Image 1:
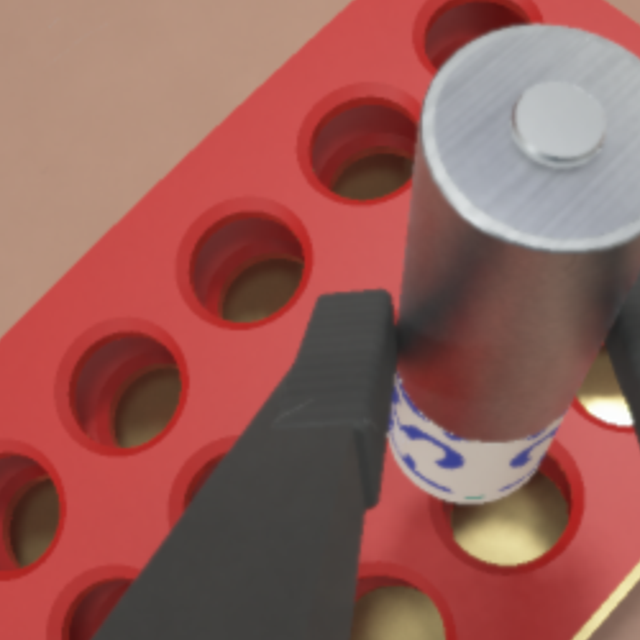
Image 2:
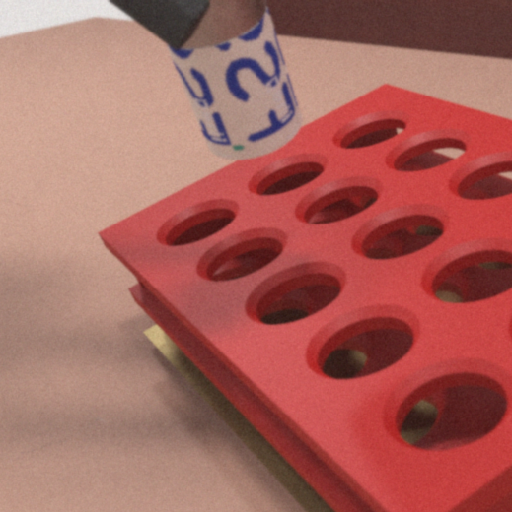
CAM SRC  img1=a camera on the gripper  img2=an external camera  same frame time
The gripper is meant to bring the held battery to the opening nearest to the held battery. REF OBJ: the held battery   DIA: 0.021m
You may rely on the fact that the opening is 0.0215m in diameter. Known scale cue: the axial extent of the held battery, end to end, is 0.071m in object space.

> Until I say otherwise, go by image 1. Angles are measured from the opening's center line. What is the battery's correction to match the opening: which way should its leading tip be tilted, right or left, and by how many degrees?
Right, 9 degrees

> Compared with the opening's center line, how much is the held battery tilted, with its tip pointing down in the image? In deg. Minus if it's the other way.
6

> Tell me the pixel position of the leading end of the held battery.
[467, 427]

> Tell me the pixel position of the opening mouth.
[506, 498]

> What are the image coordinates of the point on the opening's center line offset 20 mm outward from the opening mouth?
[503, 477]

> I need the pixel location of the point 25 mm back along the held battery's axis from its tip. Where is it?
[489, 354]

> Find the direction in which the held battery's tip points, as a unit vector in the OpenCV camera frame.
[-0.13, 0.51, 0.85]

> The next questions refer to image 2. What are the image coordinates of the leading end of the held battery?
[255, 131]

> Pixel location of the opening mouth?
[295, 291]

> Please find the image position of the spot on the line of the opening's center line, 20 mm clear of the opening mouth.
[265, 219]

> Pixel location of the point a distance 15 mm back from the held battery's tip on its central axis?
[232, 68]

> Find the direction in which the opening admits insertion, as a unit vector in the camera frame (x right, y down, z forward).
[0.26, 0.77, 0.58]

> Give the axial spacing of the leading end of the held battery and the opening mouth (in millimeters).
39

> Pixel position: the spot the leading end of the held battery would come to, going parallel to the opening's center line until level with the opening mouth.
[313, 280]

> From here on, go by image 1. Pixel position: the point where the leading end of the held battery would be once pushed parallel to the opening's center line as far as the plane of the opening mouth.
[480, 478]

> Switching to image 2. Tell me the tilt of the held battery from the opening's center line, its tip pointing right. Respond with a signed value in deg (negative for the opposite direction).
-1

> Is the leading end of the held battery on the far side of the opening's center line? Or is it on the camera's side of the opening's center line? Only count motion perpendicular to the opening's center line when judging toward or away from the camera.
Far side
